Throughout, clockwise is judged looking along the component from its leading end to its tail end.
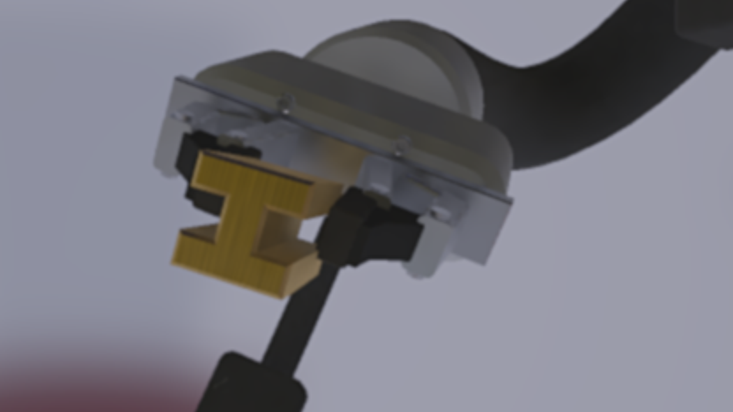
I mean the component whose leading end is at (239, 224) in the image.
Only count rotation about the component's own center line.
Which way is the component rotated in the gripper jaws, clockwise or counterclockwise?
counterclockwise
